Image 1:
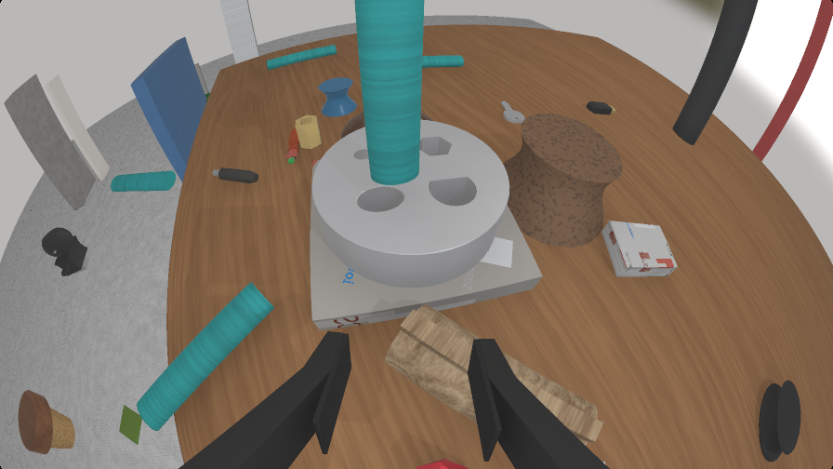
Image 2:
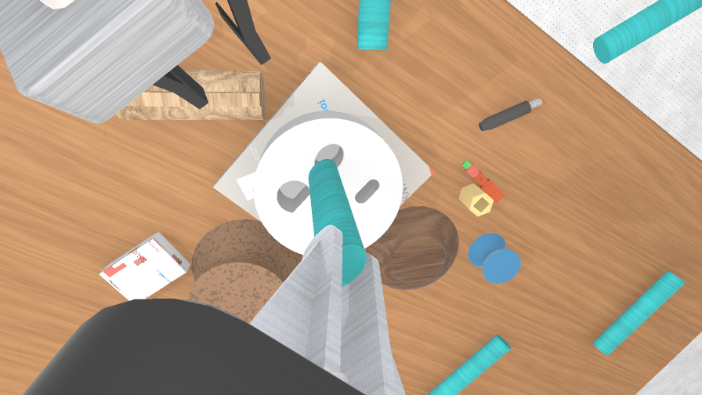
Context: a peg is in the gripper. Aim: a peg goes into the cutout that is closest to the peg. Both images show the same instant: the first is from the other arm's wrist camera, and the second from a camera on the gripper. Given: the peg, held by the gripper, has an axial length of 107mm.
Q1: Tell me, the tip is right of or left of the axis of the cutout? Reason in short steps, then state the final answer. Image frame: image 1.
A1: Tip at (394, 173), cutout at (380, 197)
Gap along the axis ≈ 14.6 mm
Pushed straight in, it lands at (395, 196)
Its miss has a component of 15.6 px right
Scale that way ≈ 2.11 px/mm
Offset = 15.6 / 2.11 = 7.4 mm
Answer: Right

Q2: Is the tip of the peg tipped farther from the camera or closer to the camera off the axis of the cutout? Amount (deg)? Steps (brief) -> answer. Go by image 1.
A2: If it were straight, the peg would be seen about 49° from end-on
It's seen about 50° from end-on
Its tail end leans 50 - 49 = 1° farther from the camera, so its tip points closer to the camera
Answer: Closer, 1 degree

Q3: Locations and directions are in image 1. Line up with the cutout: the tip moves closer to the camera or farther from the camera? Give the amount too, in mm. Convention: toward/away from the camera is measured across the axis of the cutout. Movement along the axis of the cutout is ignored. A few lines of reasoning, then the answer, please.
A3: Image 1: tip at (394, 173), cutout at (380, 197)
Image 2: tip at (322, 173), cutout at (329, 159)
Let g be the gap along the axis, d the offset away from image 1's camera, and s the offset to the right in image 1
s ≈ 7.4 mm
In image 1 it looks 10.2 mm out along the axis: 0.7 g + 0.72 d - 0.03 s = 10.2
In image 2 it looks 7.8 mm out along the axis: 0.29 g + 0.84 d + 0.46 s = 7.8
Solving: g = 14.7 mm, d = 0.1 mm
Answer: Closer, 0.1 mm
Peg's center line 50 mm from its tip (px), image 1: (391, 63)
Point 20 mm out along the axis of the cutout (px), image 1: (377, 165)
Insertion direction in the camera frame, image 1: [-0.02, 0.60, 0.80]
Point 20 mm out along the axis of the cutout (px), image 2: (331, 168)
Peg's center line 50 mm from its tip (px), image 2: (329, 205)
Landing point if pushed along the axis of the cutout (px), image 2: (321, 166)
